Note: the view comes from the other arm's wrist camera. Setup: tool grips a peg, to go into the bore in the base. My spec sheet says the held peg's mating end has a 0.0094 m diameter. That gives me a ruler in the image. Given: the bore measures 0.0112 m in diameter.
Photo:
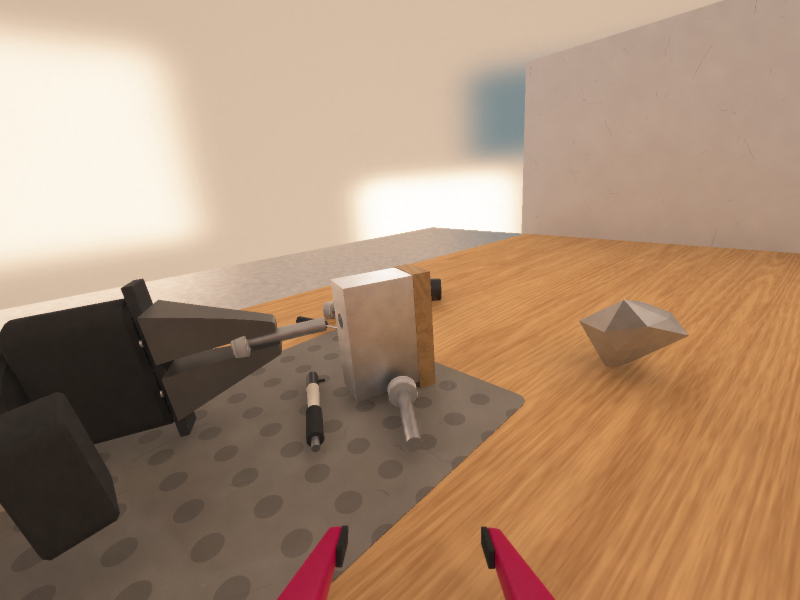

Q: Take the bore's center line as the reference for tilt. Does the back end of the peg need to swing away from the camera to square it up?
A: No
